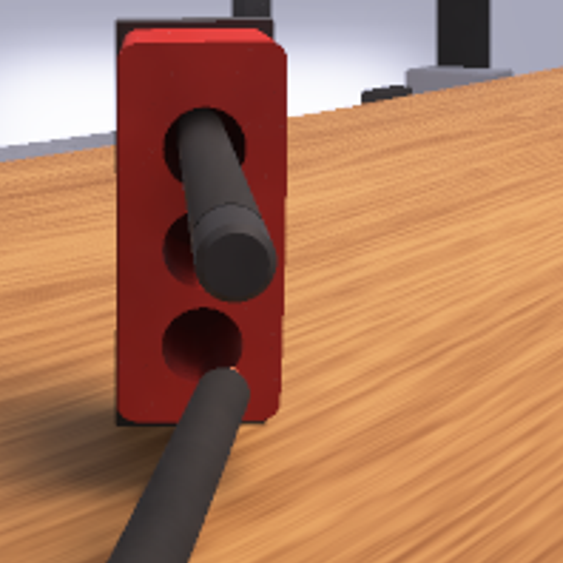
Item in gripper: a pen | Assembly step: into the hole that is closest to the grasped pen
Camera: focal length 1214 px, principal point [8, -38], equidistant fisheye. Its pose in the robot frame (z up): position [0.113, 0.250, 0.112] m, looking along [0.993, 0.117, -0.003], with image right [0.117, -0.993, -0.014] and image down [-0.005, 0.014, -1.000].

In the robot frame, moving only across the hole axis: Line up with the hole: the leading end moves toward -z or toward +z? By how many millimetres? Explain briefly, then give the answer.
Move to the right ≈ -5.3 mm, along [0.00, -0.99, 0.16]
Move away from the viewer ≈ -3.4 mm, along [0.00, -0.16, -0.99]
z: -5.3 × 0.16 + -3.4 × -0.99 = 2.5 mm
Answer: +z, 2.5 mm
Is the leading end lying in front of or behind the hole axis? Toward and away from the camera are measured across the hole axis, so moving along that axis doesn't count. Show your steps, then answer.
Leading end at [233, 369], hole at [202, 346]
Gap along the axis ≈ 7.1 mm
Pushed straight in, it lands at [231, 357]
Its miss has a component of 16.0 px away from the viewer
Scale that way ≈ 4.67 px/mm
Offset = 16.0 / 4.67 = 3.4 mm
Answer: Behind
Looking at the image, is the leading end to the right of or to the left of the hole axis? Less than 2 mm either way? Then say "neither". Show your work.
Leading end at [233, 369], hole at [202, 346]
Gap along the axis ≈ 7.1 mm
Pushed straight in, it lands at [231, 357]
Its miss has a component of 26.7 px to the right
Scale that way ≈ 5.02 px/mm
Offset = 26.7 / 5.02 = 5.3 mm
Answer: Right
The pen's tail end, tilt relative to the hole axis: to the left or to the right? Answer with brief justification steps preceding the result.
Leading end at [233, 369]
50 mm back along its center line: [188, 474]
If it were straight, that would be at [252, 473]
The difference has a component of 63.6 px to the left
At about 6.45 px/mm, that's 63.6 / 6.45 = 9.9 mm
Its tail end leans asin(9.9 / 50) = 11° that way, so its leading end points to the right
Answer: Left
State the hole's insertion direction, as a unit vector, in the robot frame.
[1.00, 0.00, 0.00]
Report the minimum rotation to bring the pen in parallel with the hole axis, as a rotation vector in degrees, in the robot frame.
[0, 0, 11]
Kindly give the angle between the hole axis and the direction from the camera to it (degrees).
18°
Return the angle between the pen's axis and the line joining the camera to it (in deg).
21°
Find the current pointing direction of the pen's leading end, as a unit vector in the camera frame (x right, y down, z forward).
[0.31, -0.02, 0.95]
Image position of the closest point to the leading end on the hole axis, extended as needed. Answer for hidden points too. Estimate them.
[203, 357]
